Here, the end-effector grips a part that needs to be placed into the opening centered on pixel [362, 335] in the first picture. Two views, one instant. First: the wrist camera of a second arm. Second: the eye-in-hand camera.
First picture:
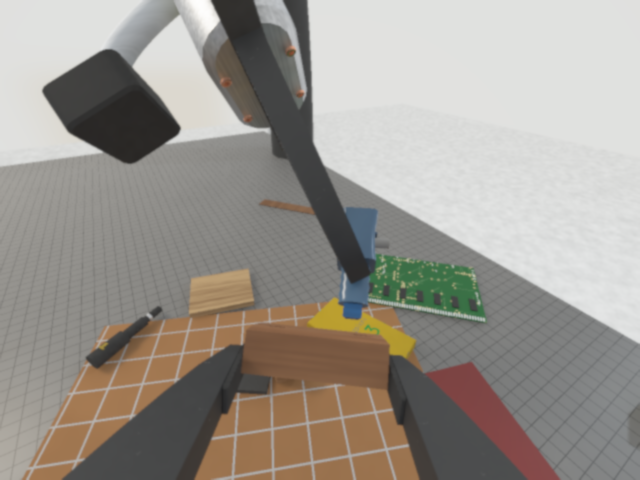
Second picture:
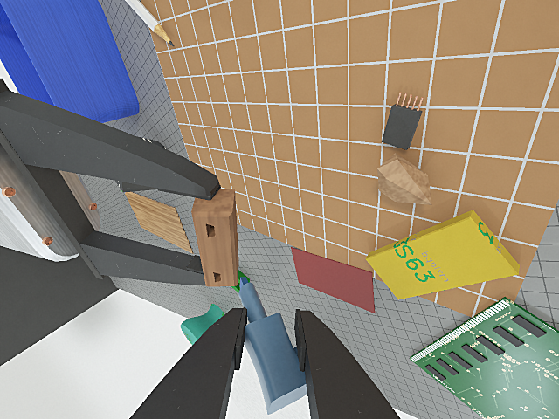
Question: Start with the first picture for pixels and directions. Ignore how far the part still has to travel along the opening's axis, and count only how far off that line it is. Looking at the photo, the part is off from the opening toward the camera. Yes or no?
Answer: No
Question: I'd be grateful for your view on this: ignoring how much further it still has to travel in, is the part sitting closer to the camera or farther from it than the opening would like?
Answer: farther
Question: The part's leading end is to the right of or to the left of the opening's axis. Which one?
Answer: left
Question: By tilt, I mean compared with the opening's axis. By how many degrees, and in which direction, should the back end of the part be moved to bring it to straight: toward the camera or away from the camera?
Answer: 21°, toward the camera
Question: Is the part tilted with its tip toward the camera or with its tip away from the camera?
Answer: It's tilted 21° with its tip toward the camera.
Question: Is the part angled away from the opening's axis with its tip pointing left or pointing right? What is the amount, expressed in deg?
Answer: 0°
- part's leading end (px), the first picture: (351, 318)
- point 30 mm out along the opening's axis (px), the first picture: (368, 254)
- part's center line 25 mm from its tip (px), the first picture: (356, 263)
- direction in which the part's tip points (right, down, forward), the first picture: [-0.12, 0.85, -0.51]
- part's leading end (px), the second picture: (242, 280)
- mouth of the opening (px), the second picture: (217, 277)
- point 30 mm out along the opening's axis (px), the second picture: (209, 341)
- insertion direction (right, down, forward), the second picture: [-0.06, -0.65, 0.75]
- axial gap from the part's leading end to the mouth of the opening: 4.7 mm
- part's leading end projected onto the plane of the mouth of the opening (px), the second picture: (243, 272)
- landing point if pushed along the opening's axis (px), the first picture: (351, 330)
